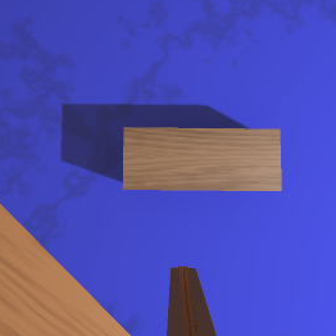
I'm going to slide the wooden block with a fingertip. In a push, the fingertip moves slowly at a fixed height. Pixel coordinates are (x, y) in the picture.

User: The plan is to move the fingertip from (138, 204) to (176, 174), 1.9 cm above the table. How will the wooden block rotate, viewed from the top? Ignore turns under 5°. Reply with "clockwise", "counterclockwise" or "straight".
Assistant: clockwise
